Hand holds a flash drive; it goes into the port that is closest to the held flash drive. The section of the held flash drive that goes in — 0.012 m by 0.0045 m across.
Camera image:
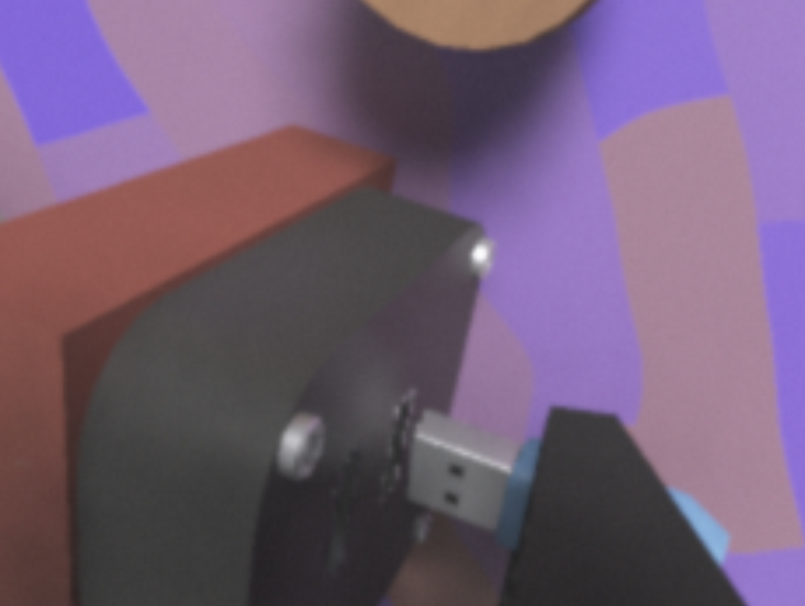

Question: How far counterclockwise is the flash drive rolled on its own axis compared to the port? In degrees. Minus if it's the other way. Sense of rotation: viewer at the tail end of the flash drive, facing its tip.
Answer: 19
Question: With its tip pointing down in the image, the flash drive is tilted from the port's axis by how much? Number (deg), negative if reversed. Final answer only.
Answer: -2
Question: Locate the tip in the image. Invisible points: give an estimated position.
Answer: (416, 454)
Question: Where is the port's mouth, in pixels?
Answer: (396, 447)
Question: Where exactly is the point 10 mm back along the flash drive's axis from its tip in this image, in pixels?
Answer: (494, 484)
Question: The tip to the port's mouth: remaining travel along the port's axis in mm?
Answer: 2.0 mm
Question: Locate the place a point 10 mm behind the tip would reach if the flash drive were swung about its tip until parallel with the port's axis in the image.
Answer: (495, 481)
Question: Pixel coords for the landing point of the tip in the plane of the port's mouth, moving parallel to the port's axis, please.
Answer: (400, 449)
